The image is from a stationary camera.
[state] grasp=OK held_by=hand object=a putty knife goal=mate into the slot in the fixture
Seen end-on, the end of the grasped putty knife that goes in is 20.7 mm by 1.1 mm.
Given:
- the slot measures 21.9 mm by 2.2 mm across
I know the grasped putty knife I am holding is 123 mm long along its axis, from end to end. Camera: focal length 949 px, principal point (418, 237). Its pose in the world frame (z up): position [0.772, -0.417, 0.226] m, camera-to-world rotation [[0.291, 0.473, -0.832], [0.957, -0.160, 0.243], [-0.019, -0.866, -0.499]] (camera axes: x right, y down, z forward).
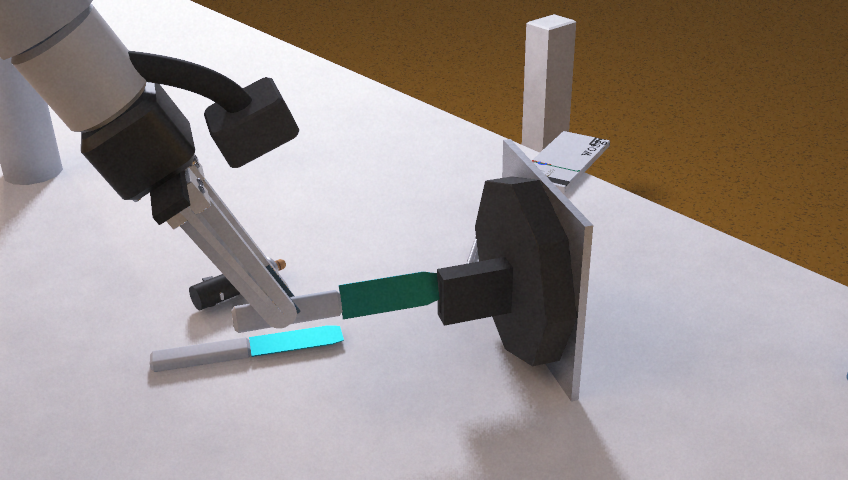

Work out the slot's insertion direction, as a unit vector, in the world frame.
[0.00, 1.00, 0.00]
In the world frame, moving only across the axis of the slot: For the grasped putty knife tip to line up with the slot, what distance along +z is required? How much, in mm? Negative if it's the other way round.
-7
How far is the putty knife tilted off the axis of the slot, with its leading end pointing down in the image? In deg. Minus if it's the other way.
1
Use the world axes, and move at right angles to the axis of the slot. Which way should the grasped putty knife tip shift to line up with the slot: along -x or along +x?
+x
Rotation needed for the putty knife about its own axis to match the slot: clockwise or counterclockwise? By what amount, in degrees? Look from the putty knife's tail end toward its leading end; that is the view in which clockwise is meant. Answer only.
clockwise, 21°
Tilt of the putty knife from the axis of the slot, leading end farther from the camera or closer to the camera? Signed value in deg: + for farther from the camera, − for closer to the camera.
0
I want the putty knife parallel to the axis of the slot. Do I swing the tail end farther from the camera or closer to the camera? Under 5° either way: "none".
none
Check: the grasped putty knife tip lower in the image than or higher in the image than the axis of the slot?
higher
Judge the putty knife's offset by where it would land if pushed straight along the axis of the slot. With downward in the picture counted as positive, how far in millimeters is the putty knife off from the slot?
-7 mm
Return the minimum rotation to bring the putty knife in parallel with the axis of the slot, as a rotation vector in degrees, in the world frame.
[1, 0, 1]
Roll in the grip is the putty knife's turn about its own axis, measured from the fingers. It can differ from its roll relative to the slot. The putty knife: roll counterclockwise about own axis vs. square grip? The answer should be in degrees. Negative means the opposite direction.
21
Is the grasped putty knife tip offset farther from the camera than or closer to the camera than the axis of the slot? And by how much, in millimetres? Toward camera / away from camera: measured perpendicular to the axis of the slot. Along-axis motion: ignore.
Can't tell exactly from this view: somewhere between 8 mm closer and 3 mm farther. A closer look or another angle would help.
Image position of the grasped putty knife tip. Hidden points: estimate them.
(438, 286)
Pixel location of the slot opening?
(440, 297)
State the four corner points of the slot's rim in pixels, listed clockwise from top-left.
(439, 281), (440, 283), (441, 313), (440, 311)
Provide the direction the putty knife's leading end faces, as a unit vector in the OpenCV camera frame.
[0.96, -0.15, 0.24]
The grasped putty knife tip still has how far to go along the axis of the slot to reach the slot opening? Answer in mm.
1 mm
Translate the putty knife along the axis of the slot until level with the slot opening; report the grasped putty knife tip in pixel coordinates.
(439, 286)
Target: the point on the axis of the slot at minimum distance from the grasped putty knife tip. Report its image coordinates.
(439, 297)
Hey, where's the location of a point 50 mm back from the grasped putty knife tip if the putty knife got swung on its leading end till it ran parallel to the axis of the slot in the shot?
(357, 300)
